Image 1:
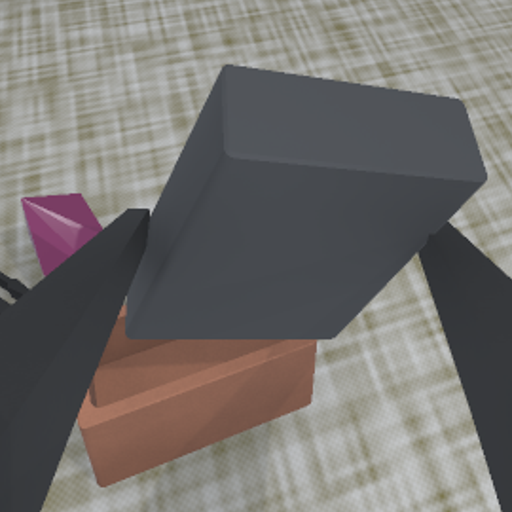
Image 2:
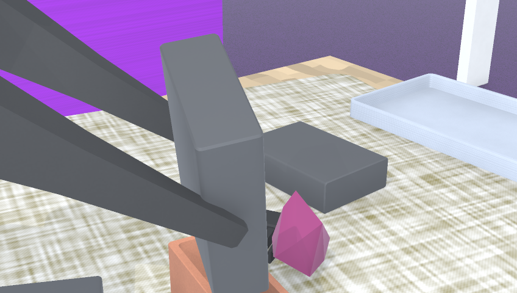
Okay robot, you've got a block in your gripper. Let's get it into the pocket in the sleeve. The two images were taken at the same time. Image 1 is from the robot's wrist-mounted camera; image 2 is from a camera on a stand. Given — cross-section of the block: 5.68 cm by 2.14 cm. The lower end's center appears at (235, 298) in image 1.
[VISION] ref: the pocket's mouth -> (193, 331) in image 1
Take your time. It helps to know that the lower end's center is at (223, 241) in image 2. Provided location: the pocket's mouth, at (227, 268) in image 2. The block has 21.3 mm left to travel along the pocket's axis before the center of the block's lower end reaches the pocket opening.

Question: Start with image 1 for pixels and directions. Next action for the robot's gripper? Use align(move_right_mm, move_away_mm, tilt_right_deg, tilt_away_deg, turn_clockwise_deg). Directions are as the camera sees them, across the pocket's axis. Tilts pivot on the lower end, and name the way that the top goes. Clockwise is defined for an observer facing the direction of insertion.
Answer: align(-11.7, 4.4, -18, 8, -12)
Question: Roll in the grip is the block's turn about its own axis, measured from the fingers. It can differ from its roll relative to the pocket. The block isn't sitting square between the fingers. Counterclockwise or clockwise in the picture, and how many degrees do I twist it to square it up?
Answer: Clockwise, 7°
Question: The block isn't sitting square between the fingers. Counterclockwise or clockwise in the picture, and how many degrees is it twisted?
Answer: Counterclockwise, 7°
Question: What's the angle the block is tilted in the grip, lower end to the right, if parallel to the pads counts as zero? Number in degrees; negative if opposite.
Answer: -19
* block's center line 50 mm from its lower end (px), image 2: (214, 153)
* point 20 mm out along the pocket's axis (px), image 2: (226, 228)
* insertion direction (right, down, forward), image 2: [0.00, 0.91, 0.41]
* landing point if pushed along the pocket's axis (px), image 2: (224, 285)
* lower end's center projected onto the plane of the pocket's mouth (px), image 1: (236, 339)
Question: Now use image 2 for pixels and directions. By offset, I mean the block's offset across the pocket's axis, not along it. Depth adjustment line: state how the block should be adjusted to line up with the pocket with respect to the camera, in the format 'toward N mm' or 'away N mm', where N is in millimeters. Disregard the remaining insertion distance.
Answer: away 12 mm
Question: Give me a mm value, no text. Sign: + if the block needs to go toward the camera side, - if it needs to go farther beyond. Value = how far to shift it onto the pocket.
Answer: -12
